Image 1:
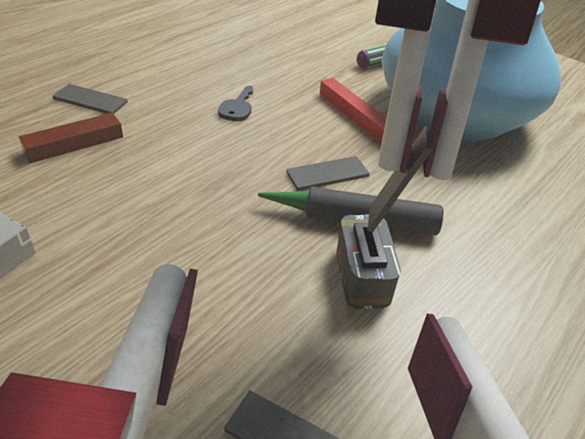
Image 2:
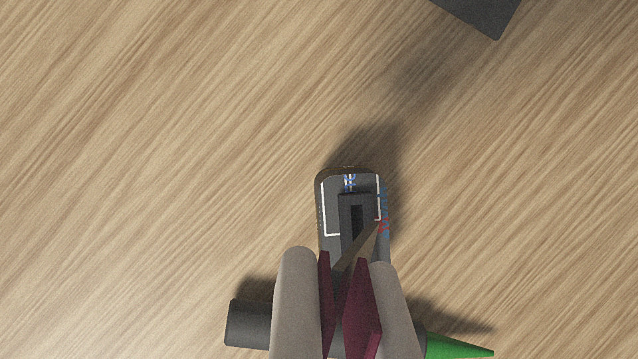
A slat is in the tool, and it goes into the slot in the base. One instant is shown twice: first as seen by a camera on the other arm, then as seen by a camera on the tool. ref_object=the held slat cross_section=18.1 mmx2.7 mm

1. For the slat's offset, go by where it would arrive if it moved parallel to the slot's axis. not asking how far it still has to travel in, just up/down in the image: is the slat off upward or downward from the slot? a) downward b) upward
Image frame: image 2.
a
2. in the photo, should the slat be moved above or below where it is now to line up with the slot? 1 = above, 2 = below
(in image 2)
1
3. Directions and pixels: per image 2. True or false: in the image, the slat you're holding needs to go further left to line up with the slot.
True
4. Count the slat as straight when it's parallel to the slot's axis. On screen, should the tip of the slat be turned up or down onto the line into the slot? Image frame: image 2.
down
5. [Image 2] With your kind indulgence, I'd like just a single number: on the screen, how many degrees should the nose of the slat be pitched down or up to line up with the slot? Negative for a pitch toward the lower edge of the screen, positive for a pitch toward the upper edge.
-2°
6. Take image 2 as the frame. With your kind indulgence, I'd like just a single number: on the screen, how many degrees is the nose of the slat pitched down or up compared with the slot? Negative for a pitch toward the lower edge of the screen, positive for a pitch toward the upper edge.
+2°
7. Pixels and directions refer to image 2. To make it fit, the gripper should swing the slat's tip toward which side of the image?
Left
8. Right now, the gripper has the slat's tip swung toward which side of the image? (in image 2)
Right
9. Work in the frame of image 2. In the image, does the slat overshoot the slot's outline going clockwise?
Yes.
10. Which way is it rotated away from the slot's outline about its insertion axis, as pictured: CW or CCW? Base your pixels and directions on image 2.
CW
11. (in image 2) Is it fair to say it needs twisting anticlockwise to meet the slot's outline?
Yes
